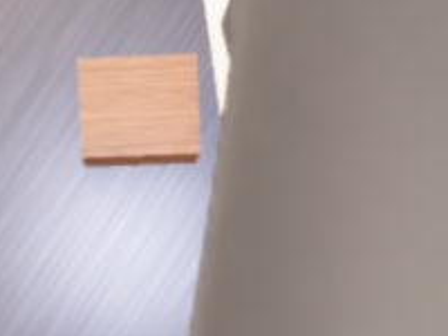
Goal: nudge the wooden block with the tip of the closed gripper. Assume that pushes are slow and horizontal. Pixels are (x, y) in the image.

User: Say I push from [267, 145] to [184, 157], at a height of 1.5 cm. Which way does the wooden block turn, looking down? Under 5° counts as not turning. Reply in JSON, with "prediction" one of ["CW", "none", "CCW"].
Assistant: {"prediction": "CW"}

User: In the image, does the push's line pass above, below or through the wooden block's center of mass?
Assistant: Below it

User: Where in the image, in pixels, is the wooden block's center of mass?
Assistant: [138, 112]
